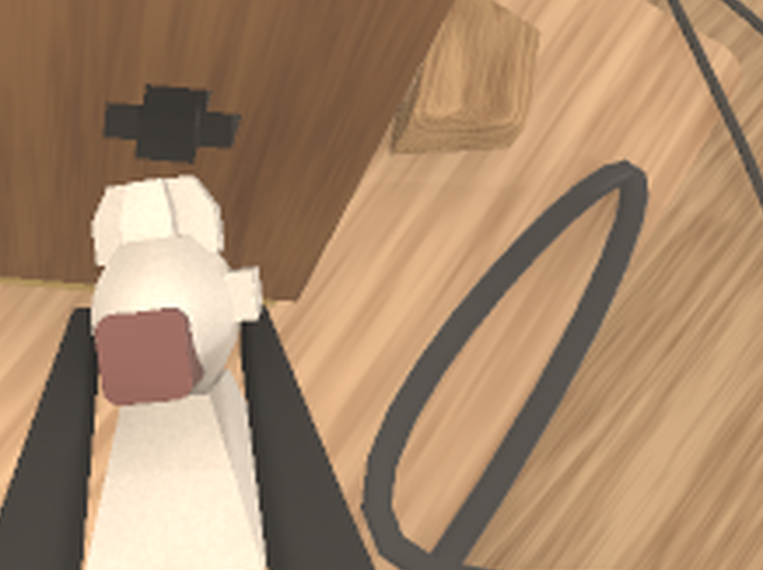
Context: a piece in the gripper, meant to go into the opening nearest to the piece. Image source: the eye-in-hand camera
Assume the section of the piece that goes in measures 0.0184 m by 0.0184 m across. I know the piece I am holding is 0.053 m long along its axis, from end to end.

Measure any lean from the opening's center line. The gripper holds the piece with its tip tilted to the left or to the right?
The tip is tilted to the left.

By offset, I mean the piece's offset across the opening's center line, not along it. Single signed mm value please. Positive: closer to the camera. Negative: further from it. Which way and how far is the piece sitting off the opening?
3.6

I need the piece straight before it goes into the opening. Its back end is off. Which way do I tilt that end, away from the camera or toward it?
Toward the camera.

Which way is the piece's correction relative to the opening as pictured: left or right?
Right

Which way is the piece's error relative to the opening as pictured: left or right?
Left
